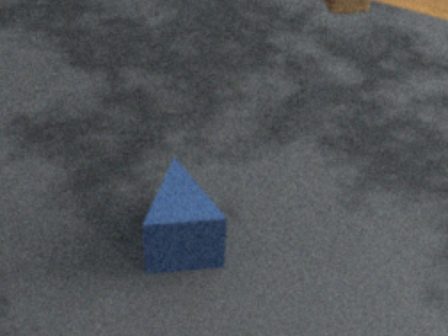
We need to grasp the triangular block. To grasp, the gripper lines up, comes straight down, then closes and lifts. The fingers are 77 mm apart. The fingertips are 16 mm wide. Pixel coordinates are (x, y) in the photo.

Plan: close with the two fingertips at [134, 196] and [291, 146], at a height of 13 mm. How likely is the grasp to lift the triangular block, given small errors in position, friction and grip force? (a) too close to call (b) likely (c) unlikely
c
